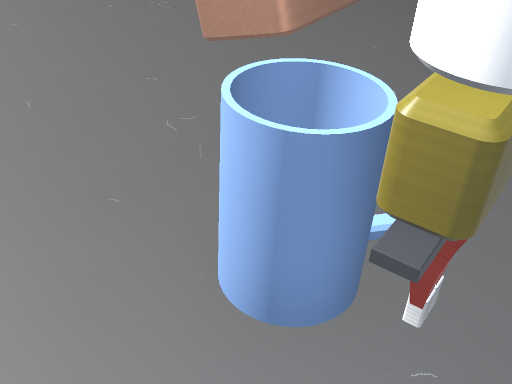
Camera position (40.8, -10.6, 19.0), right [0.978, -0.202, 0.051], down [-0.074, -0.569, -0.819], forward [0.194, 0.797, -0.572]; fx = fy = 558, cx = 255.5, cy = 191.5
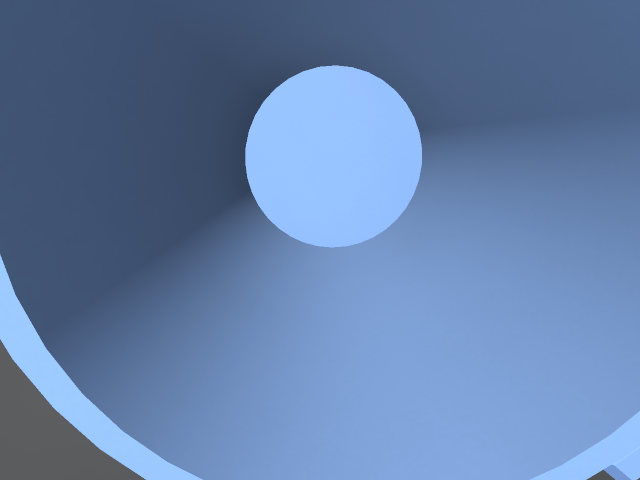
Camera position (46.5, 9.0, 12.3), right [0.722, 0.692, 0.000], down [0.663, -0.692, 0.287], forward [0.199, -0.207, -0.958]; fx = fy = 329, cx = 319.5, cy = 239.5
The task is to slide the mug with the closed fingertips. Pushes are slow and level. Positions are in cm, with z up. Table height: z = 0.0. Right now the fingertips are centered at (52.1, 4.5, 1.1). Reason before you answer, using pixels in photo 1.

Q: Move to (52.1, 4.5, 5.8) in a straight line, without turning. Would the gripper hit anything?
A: Path of the gripper's tip: (419, 310) to (445, 228)
Height above the table: 1.1 cm to 5.8 cm
Nothing is in the way.
Answer: No
